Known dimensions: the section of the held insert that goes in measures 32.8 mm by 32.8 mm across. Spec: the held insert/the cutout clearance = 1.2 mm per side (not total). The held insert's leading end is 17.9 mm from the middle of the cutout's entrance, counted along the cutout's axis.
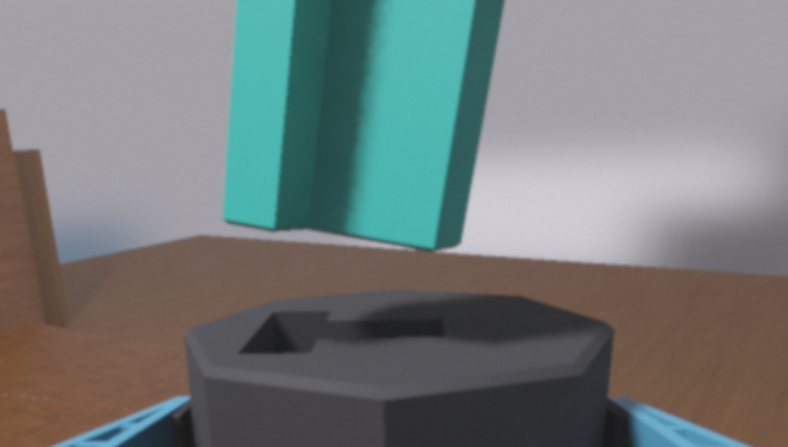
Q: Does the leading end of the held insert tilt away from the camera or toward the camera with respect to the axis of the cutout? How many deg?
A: 0.4° away

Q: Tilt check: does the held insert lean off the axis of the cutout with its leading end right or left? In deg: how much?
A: 8.7° left

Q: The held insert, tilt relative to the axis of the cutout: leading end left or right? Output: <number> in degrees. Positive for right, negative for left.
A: -8.7

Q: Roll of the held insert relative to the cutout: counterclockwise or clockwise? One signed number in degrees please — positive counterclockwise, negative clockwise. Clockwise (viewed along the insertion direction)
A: -24.0

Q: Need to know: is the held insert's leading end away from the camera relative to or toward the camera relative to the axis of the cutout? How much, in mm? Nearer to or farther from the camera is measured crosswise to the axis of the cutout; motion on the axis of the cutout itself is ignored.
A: 7.0 mm toward

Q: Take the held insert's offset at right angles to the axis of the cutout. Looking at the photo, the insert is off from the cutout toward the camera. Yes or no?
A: Yes
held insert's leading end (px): (357, 234)
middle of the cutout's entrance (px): (348, 329)
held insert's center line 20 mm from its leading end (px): (373, 108)
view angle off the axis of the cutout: 77.2°
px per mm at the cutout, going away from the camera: 1.2
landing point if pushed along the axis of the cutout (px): (359, 337)
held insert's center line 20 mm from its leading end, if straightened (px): (354, 107)
